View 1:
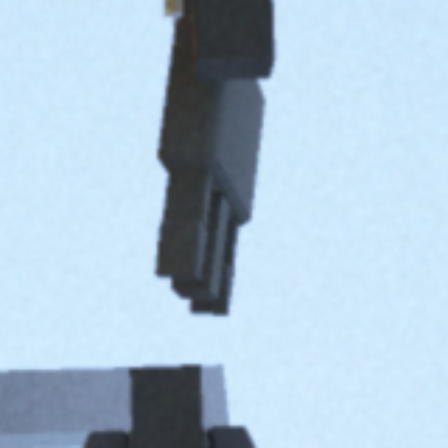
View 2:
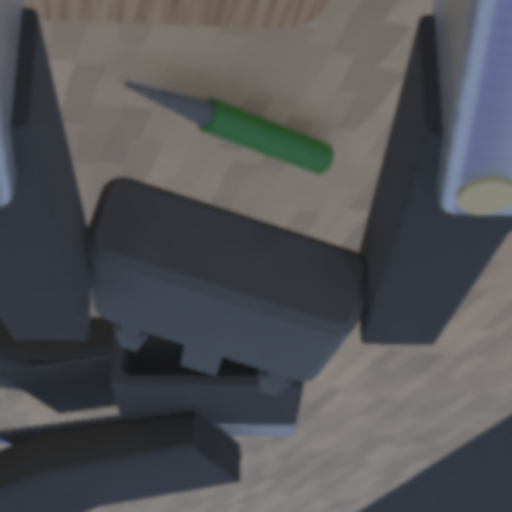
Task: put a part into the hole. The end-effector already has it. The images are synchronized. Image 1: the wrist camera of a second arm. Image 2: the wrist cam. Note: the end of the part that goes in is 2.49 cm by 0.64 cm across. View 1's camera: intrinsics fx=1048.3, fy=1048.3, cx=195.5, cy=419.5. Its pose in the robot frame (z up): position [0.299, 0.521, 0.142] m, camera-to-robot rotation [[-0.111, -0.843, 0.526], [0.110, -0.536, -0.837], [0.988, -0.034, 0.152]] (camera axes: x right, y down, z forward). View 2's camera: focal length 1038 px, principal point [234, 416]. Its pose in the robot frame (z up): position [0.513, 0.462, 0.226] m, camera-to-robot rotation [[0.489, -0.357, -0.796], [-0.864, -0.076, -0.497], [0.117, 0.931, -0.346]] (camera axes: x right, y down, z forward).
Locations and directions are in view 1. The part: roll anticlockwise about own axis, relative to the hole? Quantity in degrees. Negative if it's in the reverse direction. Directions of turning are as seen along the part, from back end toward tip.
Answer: -16

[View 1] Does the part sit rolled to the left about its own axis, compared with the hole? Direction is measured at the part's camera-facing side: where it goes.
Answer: yes

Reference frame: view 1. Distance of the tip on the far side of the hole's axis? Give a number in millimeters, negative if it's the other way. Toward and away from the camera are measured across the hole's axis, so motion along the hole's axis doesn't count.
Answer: -0.2

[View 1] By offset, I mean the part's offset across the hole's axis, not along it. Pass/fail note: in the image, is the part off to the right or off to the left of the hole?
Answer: Off to the right

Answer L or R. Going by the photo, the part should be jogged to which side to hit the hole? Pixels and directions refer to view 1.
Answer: L

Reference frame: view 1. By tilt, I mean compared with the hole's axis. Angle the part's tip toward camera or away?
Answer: away

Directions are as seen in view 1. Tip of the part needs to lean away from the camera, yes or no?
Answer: Yes

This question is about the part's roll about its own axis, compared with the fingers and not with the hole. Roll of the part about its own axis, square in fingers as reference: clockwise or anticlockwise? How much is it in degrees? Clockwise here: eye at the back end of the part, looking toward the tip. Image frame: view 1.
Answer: clockwise, 16°

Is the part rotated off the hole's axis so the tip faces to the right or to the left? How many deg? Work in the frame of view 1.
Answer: left, 9°
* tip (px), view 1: [193, 296]
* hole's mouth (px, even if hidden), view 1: [165, 375]
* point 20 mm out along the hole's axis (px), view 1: [160, 247]
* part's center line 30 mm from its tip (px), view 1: [216, 114]
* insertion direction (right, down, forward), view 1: [0.04, 1.00, -0.06]
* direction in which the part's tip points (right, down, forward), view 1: [-0.12, 0.98, -0.14]
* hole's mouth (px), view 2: [208, 353]
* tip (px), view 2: [205, 349]
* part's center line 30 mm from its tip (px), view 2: [222, 281]
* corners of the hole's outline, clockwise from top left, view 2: [122, 329], [294, 331], [295, 377], [120, 375]
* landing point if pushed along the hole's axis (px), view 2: [206, 383]
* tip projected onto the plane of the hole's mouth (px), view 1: [196, 374]

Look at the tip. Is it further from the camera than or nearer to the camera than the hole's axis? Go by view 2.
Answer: nearer

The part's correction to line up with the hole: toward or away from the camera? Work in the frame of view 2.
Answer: Away
